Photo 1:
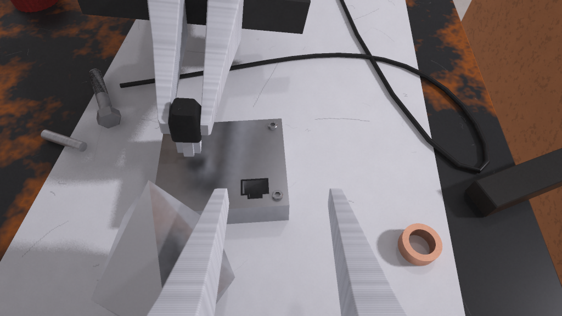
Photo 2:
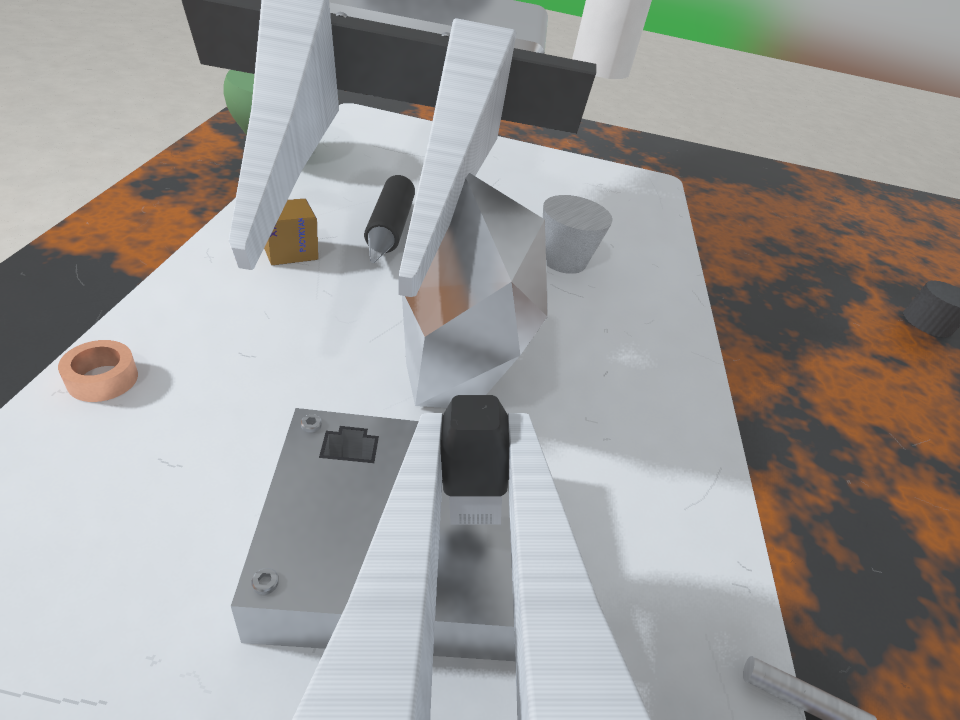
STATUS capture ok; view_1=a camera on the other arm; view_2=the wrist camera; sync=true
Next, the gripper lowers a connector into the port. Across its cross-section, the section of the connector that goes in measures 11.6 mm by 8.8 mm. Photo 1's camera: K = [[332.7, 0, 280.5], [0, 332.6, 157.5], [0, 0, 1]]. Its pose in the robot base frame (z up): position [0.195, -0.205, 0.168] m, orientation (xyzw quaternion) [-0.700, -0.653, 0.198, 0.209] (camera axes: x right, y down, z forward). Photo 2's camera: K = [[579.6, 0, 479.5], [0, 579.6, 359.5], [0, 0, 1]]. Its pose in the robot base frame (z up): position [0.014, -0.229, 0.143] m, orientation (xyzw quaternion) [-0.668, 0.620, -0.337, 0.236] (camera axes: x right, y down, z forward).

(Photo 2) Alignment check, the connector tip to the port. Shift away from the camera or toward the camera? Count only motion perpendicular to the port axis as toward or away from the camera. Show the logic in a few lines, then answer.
Photo 2: tip at (475, 513), port at (349, 446)
Photo 1: tip at (189, 147), port at (254, 186)
Let g be the gap along the axis, d the offset away from photo 2's camera, and s the offset to the right in photo 2
s ≈ 33.1 mm
In photo 2 it looks -16.0 mm out along the axis: 0.63 g + 0.77 d - 0.13 s = -16.0
In photo 1 it looks 25.1 mm out along the axis: 0.48 g - 0.87 d + 0.1 s = 25.1
Solving: g = 7.2 mm, d = -21.1 mm
So: Away
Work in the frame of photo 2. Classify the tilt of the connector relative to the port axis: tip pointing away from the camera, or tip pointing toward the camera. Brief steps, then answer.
If it were straight, the connector would be seen about 34° from end-on
It's seen about 36° from end-on
Its top leans 36 - 34 = 2° away from the camera, so its tip points toward the camera
So: Toward
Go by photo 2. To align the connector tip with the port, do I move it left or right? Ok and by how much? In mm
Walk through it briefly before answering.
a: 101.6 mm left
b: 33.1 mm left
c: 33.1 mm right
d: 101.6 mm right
Tip at (475, 513), port at (349, 446)
Gap along the axis ≈ 7.2 mm
Pushed straight in, it lands at (471, 529)
Its miss has a component of 130.9 px right
Scale that way ≈ 3.96 px/mm
Offset = 130.9 / 3.96 = 33.1 mm
So: b
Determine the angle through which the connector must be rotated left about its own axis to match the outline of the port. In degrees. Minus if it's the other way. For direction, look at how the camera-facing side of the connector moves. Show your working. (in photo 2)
Across its tip, its midline runs from (451, 513) to (500, 513)
Matched to the port, that would run from (451, 513) to (500, 513)
So it's rolled about 0°
So: 0
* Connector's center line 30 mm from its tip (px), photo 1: (184, 111)
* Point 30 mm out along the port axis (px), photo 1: (249, 153)
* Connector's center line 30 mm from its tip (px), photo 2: (475, 423)
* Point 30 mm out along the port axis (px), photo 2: (350, 364)
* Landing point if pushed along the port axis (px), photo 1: (192, 155)
